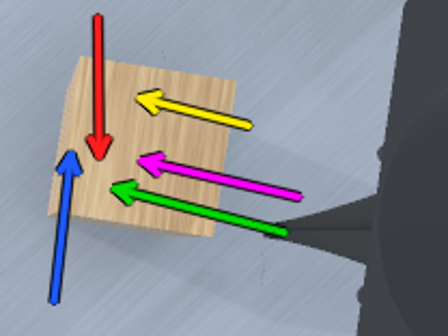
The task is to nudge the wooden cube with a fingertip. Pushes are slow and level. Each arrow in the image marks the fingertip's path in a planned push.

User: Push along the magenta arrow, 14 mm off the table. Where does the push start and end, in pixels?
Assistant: From [298, 197] to [142, 160]

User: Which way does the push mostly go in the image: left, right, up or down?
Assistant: left

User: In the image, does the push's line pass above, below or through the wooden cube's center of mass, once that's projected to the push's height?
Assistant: Through it

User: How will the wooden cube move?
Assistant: It slides along with almost no turn.
